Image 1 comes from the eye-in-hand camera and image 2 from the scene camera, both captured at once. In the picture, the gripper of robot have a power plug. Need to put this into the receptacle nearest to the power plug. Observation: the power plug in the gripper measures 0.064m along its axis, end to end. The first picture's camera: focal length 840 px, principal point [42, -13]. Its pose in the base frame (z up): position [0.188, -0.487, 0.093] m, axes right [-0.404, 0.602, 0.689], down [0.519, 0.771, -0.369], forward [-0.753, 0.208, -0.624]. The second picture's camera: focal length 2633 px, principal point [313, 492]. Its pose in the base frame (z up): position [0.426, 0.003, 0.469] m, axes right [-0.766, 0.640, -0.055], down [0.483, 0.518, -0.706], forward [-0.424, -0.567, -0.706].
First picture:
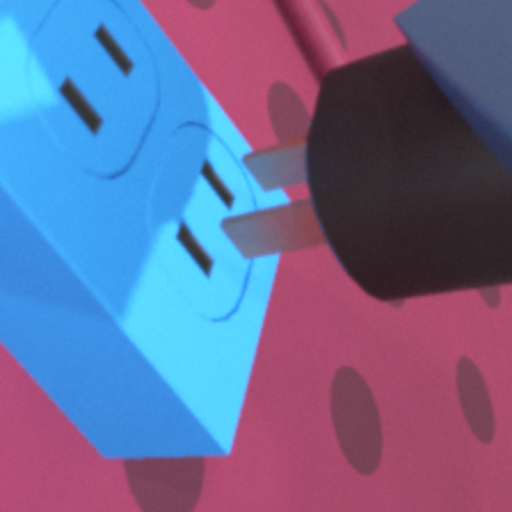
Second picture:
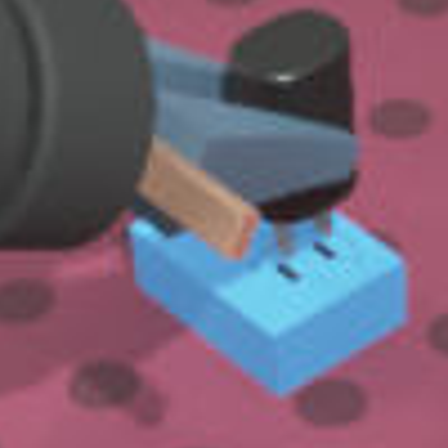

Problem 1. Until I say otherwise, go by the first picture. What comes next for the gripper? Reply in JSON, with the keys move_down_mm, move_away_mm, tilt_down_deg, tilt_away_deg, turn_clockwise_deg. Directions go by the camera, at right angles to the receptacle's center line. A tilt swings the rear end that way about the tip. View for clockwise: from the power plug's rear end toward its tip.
{"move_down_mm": 0.2, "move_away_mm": 0.3, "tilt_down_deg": 0, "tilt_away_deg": 0, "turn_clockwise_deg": 0}

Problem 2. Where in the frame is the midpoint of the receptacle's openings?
[207, 216]

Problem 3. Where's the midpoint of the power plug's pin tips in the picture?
[242, 205]

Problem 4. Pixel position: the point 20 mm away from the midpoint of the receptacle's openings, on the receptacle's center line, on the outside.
[333, 184]

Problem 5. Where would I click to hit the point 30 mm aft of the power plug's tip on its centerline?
[458, 153]

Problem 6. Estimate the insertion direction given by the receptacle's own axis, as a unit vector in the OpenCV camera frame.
[-0.69, 0.37, 0.62]

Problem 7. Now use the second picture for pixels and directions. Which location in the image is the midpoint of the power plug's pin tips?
[303, 242]

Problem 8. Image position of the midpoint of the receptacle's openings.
[306, 261]

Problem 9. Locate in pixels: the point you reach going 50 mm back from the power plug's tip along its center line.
[292, 88]

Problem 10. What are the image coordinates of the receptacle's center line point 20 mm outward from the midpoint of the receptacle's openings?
[301, 202]

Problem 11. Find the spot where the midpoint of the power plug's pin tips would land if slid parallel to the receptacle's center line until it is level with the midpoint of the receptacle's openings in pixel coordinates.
[305, 261]

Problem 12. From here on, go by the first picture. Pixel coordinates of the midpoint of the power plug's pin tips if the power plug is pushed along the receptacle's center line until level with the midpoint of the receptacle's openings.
[205, 214]

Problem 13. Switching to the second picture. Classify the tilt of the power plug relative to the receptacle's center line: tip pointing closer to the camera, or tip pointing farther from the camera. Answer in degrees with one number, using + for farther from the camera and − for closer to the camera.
0.4
